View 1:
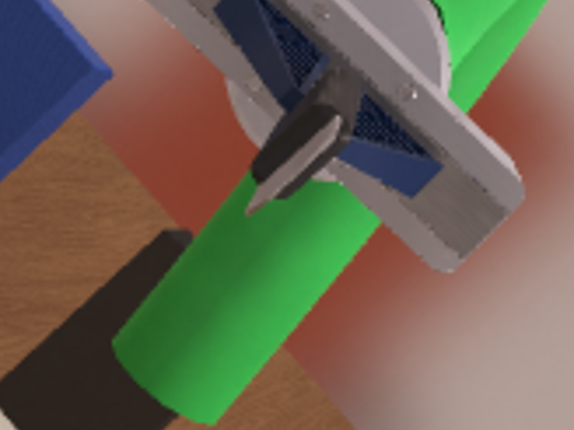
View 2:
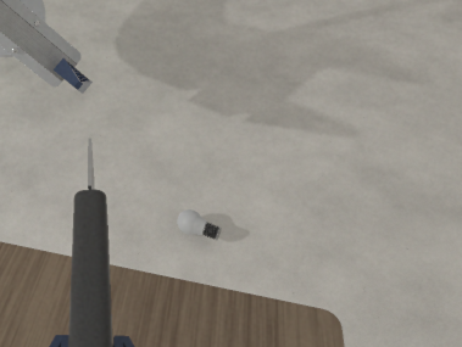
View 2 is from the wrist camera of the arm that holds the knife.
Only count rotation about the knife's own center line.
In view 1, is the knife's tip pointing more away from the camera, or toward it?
toward
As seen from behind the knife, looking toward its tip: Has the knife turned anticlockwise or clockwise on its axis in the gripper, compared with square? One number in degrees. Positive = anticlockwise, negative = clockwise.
4
